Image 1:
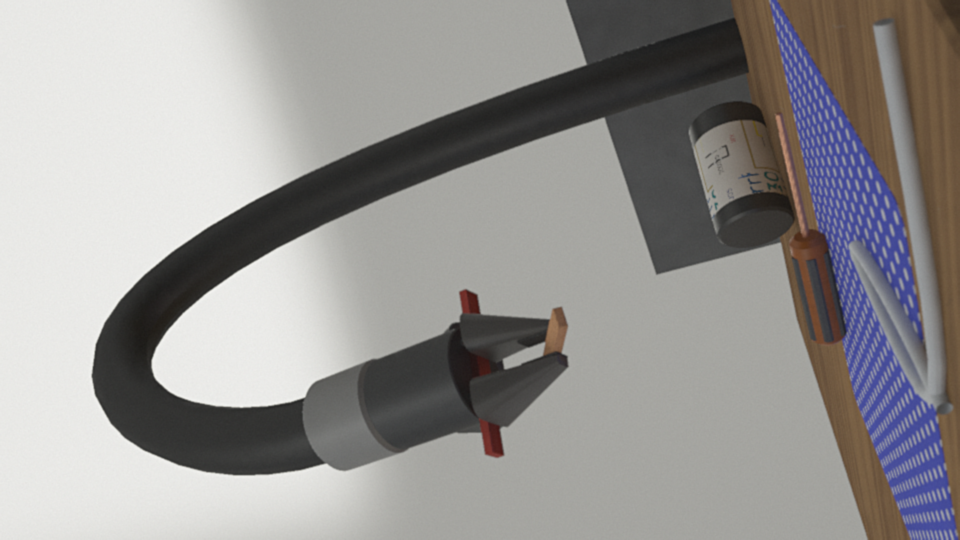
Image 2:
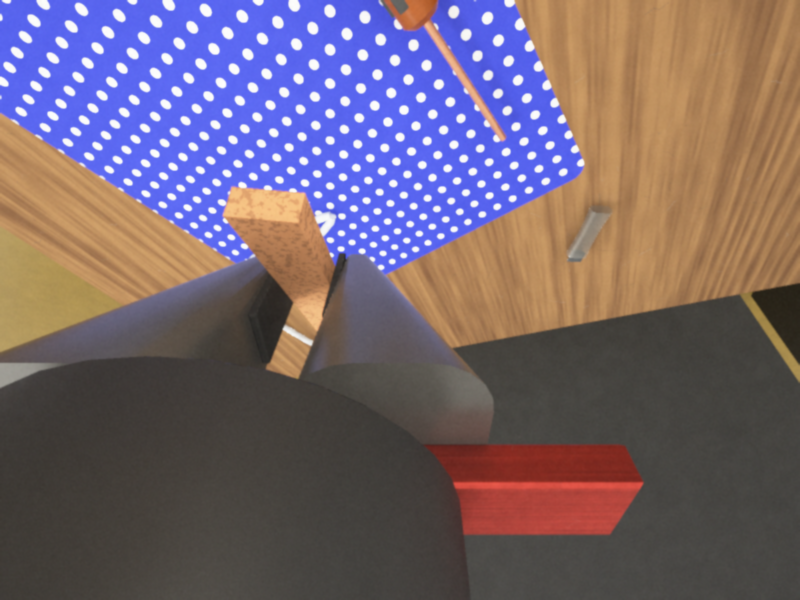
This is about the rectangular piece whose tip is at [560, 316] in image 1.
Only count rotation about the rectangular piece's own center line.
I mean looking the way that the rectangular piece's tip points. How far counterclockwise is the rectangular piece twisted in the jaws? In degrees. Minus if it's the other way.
-6
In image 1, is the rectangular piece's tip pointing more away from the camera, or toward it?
Toward
